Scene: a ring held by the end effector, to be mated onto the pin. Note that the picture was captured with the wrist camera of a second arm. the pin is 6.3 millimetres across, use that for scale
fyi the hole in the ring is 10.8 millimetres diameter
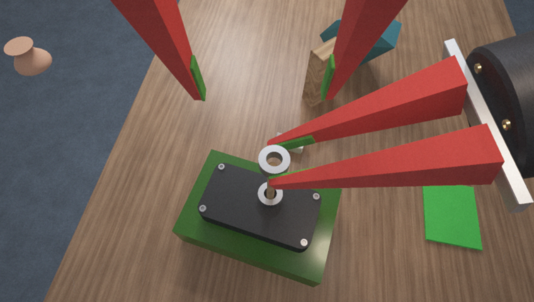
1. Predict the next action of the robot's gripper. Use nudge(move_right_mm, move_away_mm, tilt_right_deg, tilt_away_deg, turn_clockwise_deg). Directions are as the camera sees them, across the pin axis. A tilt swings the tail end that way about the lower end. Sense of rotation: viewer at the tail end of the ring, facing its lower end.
nudge(-0.8, -0.1, 0, 0, 0)
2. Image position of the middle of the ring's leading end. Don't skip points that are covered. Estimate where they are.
(273, 164)
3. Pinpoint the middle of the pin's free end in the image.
(272, 165)
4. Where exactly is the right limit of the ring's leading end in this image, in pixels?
(289, 165)
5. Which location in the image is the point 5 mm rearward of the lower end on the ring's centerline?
(274, 161)
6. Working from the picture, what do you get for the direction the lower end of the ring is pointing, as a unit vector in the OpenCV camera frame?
[-0.02, 0.48, 0.88]
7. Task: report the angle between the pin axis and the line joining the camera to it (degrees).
26 deg
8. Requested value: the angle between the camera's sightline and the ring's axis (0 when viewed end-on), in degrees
26 deg
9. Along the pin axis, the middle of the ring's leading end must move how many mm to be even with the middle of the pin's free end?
1.3 mm
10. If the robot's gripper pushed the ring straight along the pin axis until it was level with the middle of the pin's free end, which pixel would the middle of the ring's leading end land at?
(273, 165)
